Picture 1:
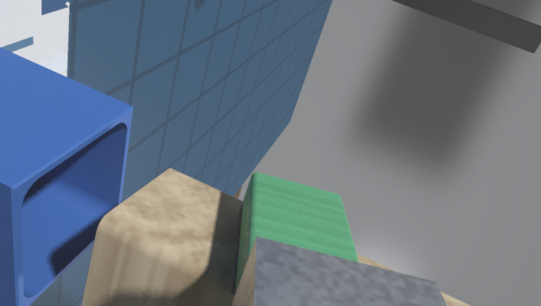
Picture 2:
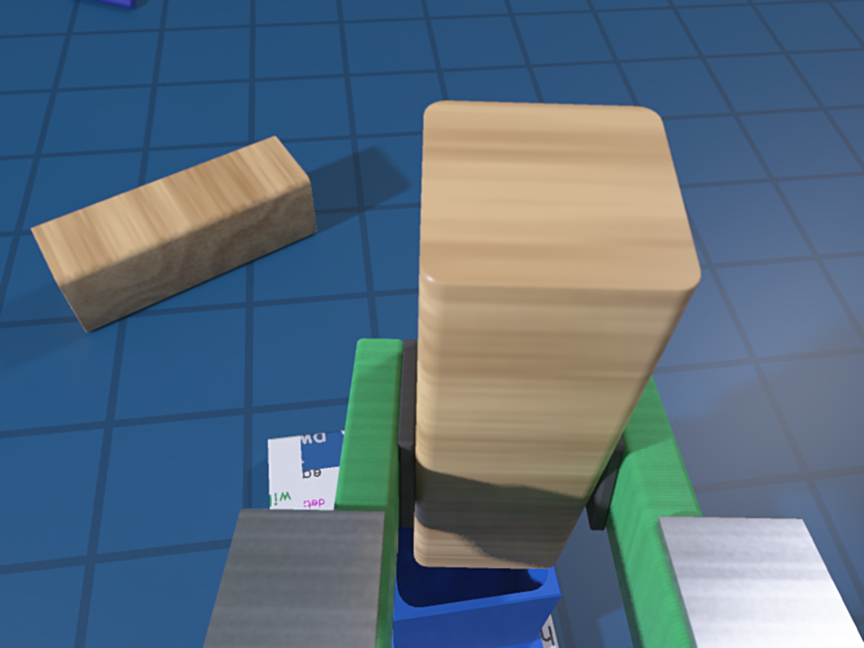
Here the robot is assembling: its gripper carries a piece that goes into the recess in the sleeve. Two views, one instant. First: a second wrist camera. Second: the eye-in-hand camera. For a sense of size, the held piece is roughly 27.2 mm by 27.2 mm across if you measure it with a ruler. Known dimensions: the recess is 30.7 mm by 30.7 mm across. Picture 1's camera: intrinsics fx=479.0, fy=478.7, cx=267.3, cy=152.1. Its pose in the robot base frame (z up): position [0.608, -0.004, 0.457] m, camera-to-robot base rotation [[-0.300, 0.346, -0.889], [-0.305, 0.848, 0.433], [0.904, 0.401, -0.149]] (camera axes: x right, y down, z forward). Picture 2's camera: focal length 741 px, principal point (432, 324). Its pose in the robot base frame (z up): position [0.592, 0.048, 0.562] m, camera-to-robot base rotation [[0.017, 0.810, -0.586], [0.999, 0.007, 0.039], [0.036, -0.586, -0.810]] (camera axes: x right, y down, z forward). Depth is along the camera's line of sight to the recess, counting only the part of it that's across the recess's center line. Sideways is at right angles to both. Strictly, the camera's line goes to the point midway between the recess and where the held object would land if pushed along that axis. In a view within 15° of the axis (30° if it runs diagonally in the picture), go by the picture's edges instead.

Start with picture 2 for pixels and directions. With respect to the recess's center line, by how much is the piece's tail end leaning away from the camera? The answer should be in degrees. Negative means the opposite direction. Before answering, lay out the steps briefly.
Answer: Tip at (484, 498)
50 mm back along its center line: (513, 360)
If it were straight, that would be at (516, 359)
The difference has a component of 2.0 px nearer to the camera
At about 5.83 px/mm, that's 2.0 / 5.83 = 0.3 mm
Its tail end leans asin(0.3 / 50) = 0° that way
Answer: 0
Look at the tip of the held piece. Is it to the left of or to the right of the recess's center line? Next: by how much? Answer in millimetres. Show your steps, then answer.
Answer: Tip at (484, 498), recess at (463, 524)
Gap along the axis ≈ 12.0 mm
Pushed straight in, it lands at (478, 521)
Its miss has a component of 14.4 px to the right
Scale that way ≈ 4.8 px/mm
Offset = 14.4 / 4.8 = 3.0 mm
Answer: 3.0 mm right
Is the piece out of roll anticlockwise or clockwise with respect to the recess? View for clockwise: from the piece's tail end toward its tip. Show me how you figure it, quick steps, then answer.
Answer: Across its tip, its midline runs from (415, 496) to (553, 500)
Matched to the recess, that would run from (415, 507) to (551, 489)
So it's rolled about 9° clockwise
Answer: clockwise
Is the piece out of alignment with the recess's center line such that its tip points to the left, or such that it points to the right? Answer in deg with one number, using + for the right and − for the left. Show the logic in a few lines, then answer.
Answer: Tip at (484, 498)
50 mm back along its center line: (513, 360)
If it were straight, that would be at (516, 359)
The difference has a component of 2.6 px to the left
At about 7.08 px/mm, that's 2.6 / 7.08 = 0.4 mm
Its tail end leans asin(0.4 / 50) = 0° that way
Answer: 0
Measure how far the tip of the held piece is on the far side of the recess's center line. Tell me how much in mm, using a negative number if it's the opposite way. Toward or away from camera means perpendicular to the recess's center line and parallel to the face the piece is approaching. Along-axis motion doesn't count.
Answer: +1.5
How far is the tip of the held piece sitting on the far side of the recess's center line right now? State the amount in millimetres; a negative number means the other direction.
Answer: +1.5
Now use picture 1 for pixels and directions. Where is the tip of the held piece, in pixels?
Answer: (127, 242)
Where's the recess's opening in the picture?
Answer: (78, 207)
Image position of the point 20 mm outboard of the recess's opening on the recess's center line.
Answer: (163, 249)
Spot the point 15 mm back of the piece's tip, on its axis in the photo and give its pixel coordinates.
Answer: (191, 273)
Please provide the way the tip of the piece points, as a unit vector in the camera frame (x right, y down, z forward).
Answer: [-0.91, -0.40, 0.16]
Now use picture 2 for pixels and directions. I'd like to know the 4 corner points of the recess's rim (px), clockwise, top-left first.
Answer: (382, 466), (518, 449), (552, 587), (400, 610)
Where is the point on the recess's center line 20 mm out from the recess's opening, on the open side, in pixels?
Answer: (471, 485)
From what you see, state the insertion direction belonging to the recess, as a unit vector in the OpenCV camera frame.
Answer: [-0.04, 0.59, 0.81]
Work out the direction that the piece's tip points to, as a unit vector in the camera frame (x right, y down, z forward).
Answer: [-0.03, 0.58, 0.81]
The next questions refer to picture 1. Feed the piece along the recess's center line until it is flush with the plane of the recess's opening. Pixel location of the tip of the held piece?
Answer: (79, 218)
